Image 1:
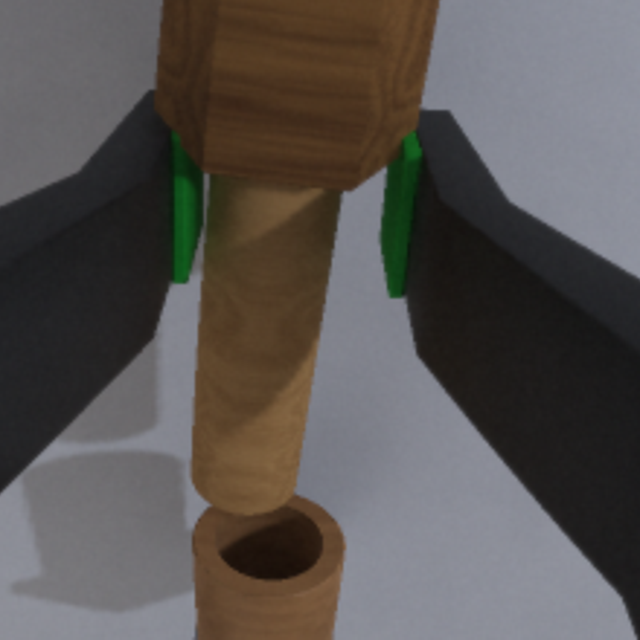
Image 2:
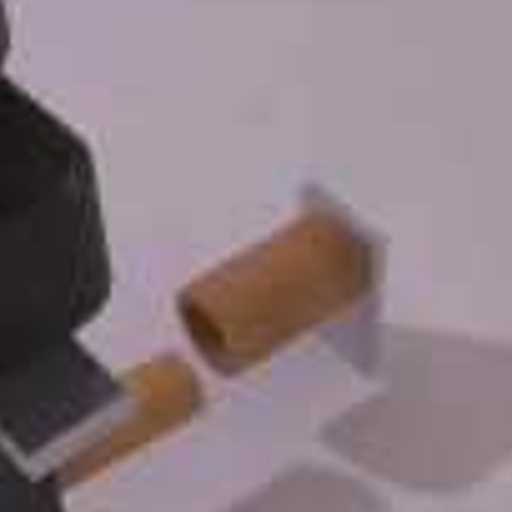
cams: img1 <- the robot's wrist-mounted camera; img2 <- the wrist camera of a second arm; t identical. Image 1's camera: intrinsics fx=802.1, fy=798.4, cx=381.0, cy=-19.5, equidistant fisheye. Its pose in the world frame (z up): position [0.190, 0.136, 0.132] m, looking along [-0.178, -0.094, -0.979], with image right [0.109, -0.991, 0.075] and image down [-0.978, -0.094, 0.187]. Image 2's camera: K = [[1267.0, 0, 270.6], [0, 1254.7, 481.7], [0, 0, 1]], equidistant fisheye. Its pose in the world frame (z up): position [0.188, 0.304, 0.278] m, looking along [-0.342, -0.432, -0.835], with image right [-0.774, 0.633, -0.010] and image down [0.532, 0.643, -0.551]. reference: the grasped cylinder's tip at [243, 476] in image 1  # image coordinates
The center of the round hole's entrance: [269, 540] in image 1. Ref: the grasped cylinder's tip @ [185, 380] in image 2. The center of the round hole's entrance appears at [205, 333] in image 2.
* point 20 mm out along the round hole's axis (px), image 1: [273, 465]
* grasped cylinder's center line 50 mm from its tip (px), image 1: [269, 237]
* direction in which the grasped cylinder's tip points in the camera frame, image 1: [-0.16, 0.97, 0.20]
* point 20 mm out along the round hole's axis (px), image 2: [140, 373]
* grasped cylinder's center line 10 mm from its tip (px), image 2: [151, 399]
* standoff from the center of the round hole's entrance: 10.5 mm
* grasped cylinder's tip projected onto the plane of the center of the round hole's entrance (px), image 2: [218, 359]
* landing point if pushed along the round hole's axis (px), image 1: [242, 514]

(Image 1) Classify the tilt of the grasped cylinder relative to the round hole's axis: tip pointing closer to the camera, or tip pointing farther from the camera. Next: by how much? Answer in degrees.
farther, 1 degree

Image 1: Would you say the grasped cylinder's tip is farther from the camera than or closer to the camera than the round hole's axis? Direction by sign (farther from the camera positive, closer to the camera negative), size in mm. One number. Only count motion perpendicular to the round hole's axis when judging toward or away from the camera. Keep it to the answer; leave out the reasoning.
+6.0

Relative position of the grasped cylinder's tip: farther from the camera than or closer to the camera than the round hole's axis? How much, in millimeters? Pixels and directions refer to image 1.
farther, 6.0 mm

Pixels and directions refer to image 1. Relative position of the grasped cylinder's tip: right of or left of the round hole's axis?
left

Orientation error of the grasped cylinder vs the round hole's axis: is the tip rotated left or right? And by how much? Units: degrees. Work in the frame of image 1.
left, 3 degrees

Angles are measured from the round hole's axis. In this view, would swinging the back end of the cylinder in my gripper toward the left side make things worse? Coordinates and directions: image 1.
No

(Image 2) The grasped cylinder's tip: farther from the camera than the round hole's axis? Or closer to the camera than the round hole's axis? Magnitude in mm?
farther, 2.1 mm
